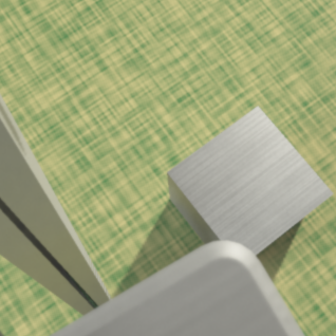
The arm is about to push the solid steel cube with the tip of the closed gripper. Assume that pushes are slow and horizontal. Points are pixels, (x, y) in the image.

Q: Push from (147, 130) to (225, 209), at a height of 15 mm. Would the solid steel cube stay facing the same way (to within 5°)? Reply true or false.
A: false
